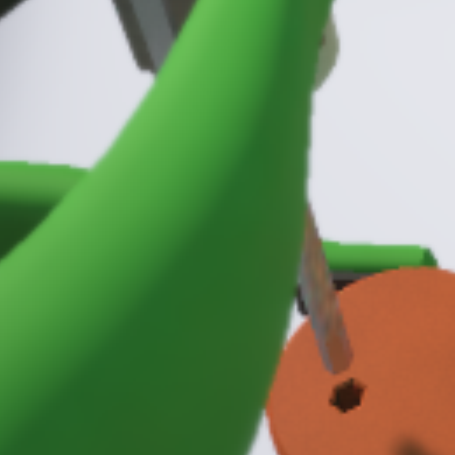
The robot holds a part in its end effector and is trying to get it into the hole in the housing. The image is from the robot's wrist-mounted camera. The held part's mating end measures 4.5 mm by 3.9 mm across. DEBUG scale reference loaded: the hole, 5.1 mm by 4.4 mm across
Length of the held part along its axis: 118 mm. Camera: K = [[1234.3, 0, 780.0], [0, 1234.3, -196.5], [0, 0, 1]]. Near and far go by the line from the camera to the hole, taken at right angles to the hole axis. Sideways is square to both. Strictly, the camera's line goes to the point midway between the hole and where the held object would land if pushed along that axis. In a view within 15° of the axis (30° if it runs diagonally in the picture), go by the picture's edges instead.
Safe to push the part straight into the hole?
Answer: Yes. It's lined up and straight, so guide it straight in.
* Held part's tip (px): [339, 362]
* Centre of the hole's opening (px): [347, 395]
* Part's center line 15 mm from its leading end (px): [323, 308]
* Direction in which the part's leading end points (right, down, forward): [-0.05, 0.81, 0.58]
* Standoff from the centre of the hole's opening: 10 mm
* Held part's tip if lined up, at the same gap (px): [338, 363]
